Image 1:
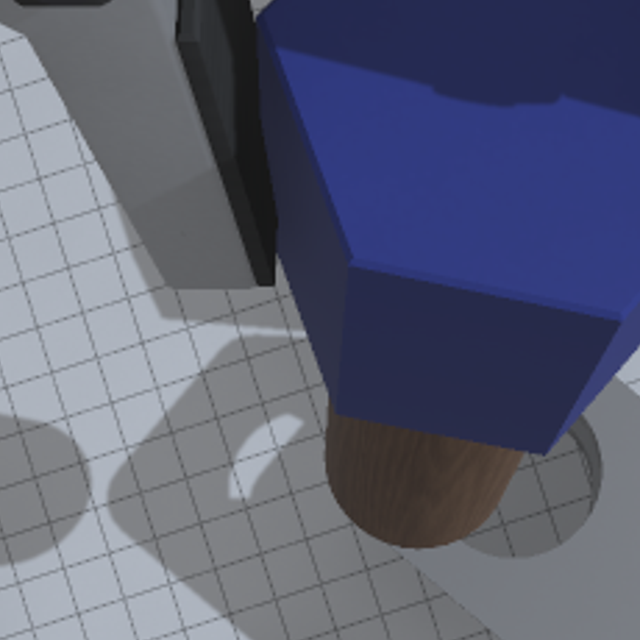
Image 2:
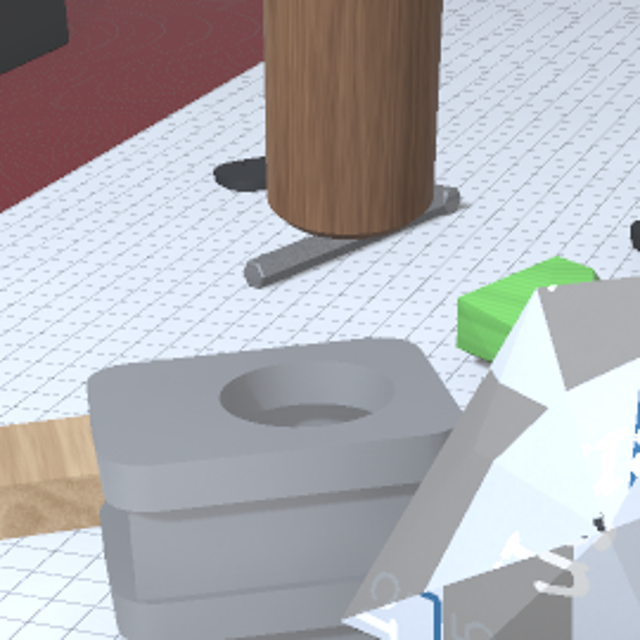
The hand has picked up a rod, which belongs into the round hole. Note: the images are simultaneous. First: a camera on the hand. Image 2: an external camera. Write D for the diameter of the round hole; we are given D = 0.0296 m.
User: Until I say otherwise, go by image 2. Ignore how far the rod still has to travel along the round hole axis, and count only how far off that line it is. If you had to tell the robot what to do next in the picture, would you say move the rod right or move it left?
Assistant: I'd say move it left.
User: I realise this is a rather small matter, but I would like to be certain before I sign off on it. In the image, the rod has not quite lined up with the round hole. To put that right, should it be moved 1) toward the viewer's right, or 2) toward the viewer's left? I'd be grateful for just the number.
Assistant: 2
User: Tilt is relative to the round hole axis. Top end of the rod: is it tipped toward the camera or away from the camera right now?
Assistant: toward
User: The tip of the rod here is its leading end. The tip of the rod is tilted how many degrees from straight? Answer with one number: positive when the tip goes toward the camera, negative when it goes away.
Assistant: -10.8°
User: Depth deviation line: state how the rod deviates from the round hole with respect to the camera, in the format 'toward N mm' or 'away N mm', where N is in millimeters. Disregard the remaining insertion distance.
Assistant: away 12.5 mm
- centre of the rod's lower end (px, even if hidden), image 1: (416, 461)
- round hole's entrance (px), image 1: (513, 469)
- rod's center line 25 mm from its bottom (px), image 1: (430, 414)
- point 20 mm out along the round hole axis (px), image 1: (514, 455)
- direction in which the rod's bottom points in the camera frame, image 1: [-0.12, 0.18, 0.98]
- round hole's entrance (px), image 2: (306, 392)
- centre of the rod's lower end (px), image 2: (349, 205)
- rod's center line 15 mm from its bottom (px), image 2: (351, 118)
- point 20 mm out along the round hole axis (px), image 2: (302, 276)
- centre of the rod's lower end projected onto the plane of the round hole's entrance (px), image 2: (353, 363)
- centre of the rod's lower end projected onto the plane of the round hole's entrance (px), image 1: (425, 480)
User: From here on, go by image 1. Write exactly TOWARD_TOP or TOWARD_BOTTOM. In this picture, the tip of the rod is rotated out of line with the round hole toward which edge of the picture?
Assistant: TOWARD_BOTTOM
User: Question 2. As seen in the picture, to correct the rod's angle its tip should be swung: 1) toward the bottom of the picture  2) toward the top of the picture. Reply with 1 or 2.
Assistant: 2
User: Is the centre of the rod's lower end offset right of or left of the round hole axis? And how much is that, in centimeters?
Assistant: 1.47 cm left
